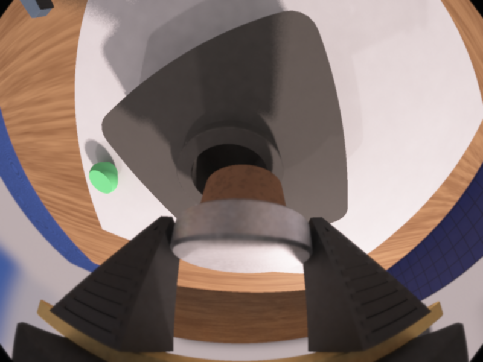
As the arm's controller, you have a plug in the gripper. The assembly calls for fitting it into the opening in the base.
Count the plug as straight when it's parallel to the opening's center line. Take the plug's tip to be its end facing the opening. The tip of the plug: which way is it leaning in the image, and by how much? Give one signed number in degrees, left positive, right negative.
-2°
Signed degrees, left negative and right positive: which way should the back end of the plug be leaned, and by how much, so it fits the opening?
+2°
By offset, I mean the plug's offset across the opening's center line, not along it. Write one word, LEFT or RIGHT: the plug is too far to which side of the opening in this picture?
RIGHT
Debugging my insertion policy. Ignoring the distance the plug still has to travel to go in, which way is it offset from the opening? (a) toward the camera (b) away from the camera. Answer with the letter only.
b
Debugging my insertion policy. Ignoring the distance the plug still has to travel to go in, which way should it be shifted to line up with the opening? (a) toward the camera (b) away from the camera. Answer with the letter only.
a
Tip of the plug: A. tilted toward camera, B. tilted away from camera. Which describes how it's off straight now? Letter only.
A
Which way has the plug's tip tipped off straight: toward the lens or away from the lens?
Toward the lens, by 12°.
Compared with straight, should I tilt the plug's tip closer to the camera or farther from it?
Farther from the camera.
